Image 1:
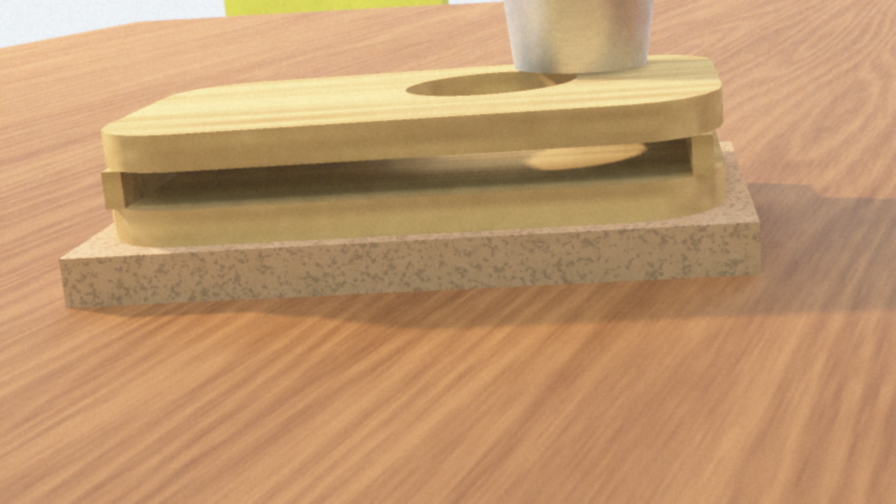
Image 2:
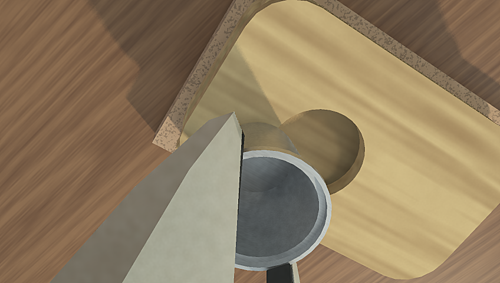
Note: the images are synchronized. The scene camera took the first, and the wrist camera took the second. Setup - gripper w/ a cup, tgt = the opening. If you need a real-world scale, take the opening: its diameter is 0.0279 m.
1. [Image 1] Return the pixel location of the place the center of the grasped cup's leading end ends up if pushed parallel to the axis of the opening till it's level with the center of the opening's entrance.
(580, 70)
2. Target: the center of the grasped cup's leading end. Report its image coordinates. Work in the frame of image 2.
(256, 159)
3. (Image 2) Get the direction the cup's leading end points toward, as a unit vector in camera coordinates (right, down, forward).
[-0.03, -0.40, 0.91]
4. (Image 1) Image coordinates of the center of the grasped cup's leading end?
(580, 64)
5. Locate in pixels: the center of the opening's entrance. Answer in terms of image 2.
(315, 155)
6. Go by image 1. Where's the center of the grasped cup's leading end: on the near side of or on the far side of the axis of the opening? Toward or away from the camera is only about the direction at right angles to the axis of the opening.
Far side
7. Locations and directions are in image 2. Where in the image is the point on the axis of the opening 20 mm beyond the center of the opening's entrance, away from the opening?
(331, 192)
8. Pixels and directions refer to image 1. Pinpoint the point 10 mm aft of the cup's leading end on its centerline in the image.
(578, 4)
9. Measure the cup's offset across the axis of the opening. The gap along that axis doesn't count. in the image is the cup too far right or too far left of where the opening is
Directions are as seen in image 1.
too far right
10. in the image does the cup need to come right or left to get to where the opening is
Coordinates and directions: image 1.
left
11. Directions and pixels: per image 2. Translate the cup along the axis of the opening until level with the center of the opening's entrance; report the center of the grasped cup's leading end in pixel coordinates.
(255, 157)
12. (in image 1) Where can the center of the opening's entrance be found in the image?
(490, 83)
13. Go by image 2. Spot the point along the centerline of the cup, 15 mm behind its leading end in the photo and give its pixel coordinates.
(258, 185)
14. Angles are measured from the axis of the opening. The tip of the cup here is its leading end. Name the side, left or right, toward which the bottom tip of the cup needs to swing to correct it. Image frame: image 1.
right
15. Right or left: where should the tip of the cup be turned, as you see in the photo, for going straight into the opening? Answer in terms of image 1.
right
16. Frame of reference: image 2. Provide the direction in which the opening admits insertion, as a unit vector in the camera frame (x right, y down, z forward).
[-0.06, -0.42, 0.91]
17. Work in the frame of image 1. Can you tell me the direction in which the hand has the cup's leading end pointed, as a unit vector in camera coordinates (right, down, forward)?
[0.05, 0.97, 0.24]
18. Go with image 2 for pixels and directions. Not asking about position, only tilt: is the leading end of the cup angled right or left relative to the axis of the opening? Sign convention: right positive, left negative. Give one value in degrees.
1
